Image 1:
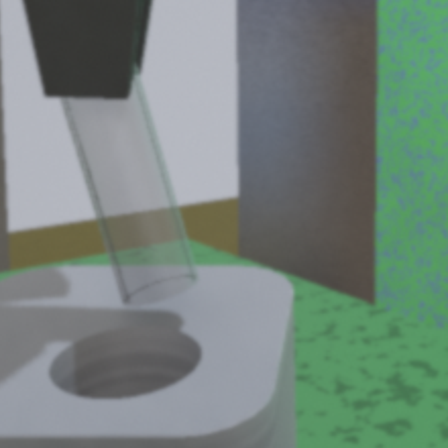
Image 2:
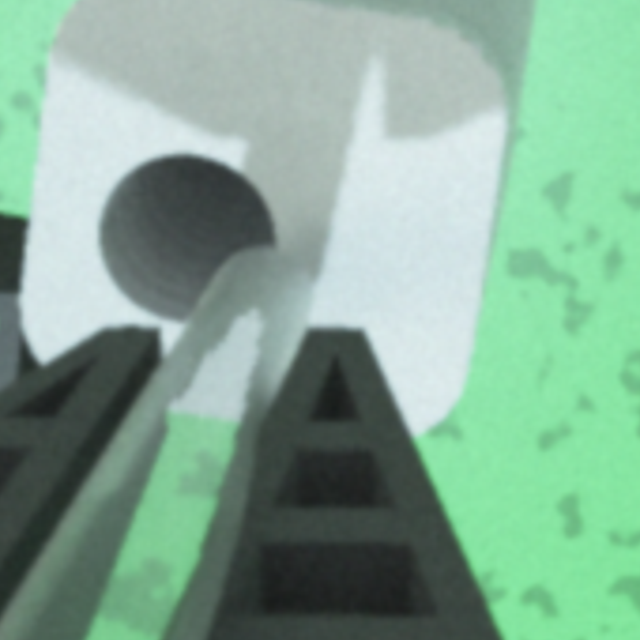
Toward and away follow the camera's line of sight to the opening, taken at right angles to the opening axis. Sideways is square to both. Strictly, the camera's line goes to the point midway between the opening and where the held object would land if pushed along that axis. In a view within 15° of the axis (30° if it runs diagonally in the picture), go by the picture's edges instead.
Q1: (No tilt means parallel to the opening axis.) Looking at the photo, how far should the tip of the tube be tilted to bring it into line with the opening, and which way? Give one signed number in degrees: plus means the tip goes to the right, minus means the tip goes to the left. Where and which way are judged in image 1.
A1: -12°

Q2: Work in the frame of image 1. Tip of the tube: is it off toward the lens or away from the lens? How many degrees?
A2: Toward the lens, 9°

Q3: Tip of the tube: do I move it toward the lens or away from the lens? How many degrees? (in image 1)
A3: Away from the lens, 9°

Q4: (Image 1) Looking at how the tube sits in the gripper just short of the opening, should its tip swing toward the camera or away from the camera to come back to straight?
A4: Its tip should swing 9° away from the camera.

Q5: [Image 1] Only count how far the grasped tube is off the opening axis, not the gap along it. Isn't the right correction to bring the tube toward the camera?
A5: Yes

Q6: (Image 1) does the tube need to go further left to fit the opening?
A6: yes

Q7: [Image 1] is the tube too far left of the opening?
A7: no

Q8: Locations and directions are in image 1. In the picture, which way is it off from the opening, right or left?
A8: right
